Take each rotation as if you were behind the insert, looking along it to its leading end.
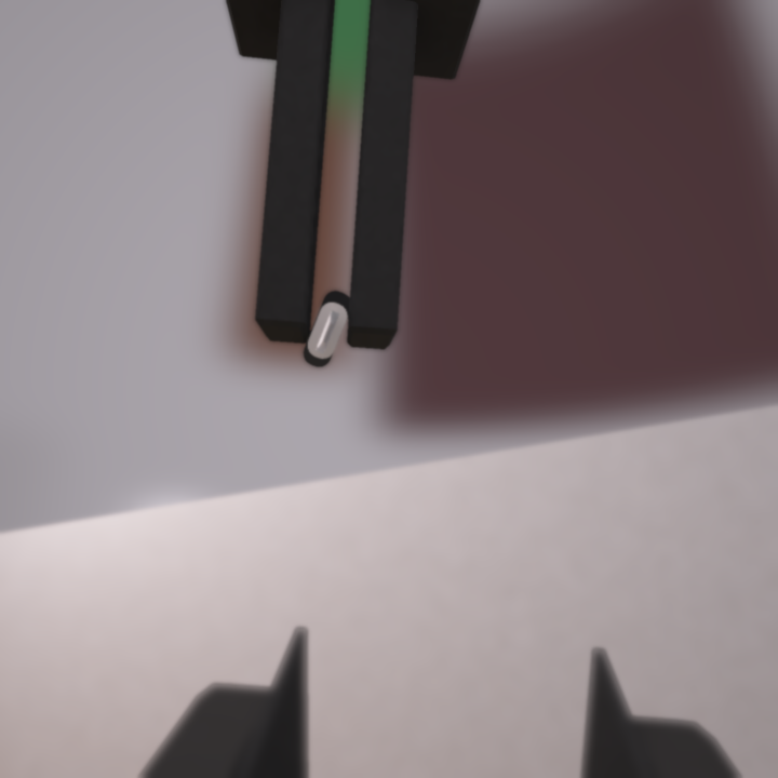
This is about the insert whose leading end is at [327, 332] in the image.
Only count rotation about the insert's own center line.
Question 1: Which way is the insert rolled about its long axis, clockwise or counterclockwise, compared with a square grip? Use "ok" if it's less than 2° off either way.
counterclockwise
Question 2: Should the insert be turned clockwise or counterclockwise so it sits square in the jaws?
clockwise
